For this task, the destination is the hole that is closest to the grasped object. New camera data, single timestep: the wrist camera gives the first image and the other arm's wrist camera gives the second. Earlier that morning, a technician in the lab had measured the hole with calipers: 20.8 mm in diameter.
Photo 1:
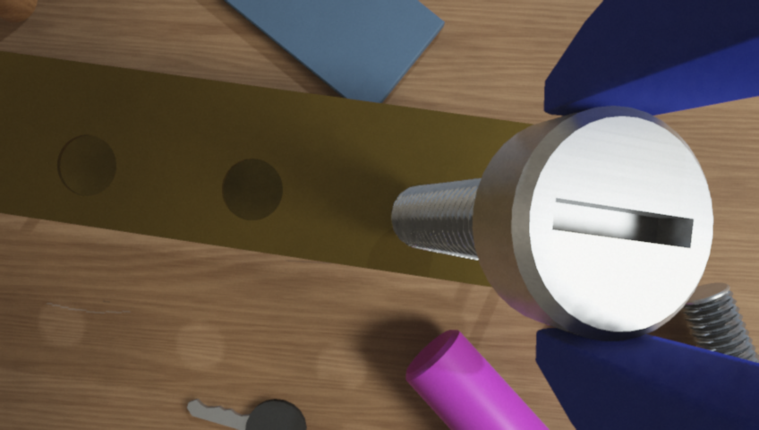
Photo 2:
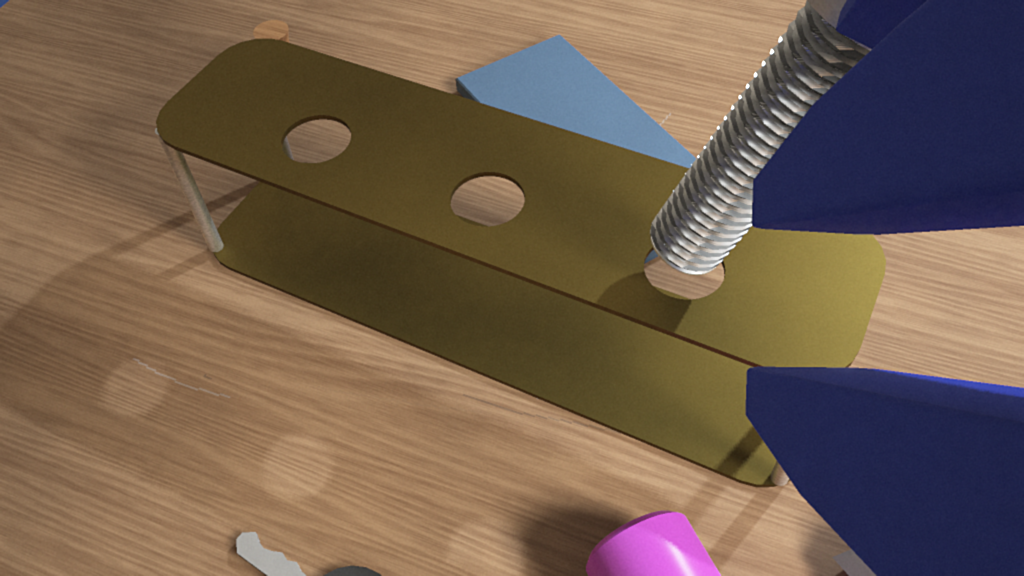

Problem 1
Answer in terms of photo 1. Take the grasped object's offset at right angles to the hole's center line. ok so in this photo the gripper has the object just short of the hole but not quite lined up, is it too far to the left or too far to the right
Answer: too far to the left
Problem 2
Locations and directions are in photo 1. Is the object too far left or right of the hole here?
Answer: left
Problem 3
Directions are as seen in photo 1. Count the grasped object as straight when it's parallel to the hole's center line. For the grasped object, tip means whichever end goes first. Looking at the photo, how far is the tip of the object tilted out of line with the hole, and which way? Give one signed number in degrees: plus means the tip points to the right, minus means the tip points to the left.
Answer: -19°
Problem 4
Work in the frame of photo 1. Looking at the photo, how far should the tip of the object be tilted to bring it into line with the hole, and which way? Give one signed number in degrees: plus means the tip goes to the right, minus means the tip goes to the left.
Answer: 19°
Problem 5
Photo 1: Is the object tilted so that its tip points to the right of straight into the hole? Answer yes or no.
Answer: no
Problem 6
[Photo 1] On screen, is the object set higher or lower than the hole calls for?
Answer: lower
